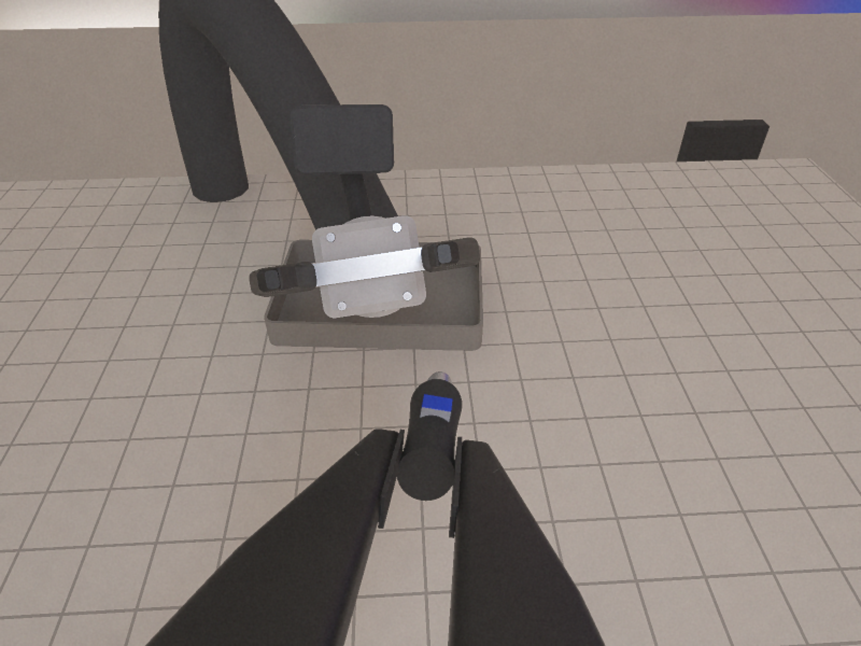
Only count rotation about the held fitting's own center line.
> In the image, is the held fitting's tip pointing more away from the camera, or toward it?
away
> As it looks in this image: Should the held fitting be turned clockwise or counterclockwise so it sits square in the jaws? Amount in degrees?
counterclockwise, 3°
